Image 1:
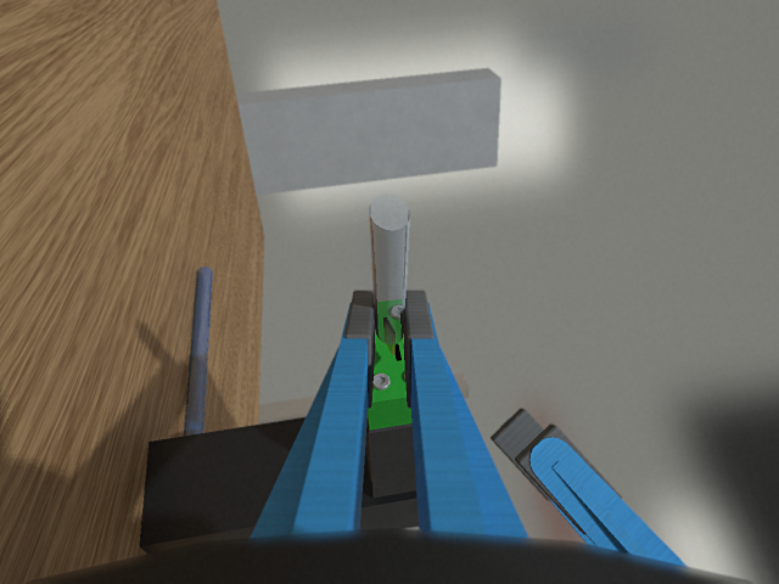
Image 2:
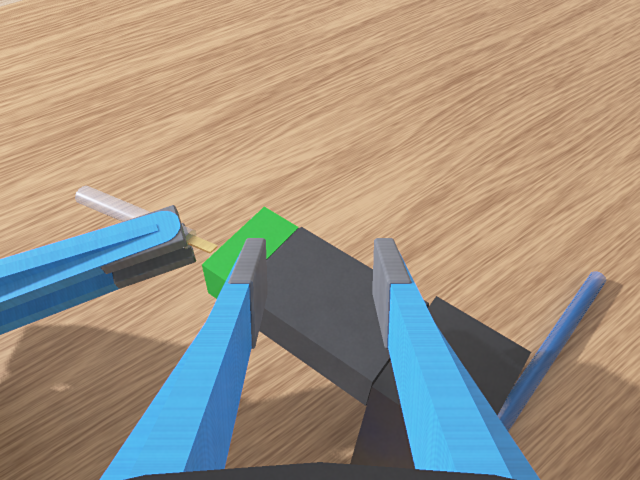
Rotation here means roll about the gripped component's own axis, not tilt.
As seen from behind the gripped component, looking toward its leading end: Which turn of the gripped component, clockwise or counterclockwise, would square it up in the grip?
Clockwise
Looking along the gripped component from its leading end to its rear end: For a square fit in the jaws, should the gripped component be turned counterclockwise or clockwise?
Counterclockwise
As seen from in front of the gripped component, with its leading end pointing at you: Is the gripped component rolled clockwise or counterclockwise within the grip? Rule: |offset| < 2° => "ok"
Clockwise
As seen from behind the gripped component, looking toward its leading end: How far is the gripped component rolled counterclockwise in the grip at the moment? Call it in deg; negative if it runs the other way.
27
